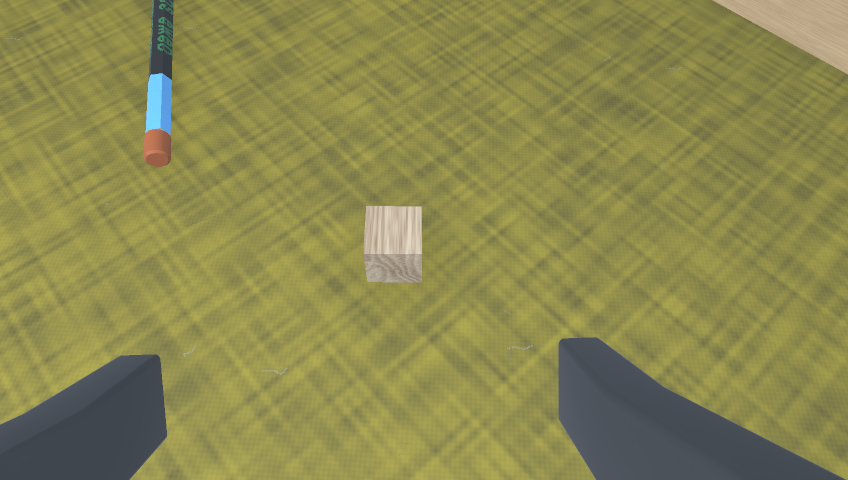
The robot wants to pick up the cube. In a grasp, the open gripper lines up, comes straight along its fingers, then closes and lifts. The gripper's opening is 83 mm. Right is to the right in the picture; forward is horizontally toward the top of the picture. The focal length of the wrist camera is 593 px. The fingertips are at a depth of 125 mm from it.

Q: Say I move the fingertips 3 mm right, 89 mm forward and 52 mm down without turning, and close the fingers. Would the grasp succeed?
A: Yes.

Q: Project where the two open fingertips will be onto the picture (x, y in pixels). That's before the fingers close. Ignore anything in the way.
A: [282, 201] and [510, 194]

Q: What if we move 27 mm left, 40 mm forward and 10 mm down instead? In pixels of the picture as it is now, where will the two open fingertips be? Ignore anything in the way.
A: [111, 255] and [431, 244]

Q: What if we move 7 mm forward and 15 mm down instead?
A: [193, 386] and [542, 372]

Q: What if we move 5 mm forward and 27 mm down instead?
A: [207, 409] and [535, 396]
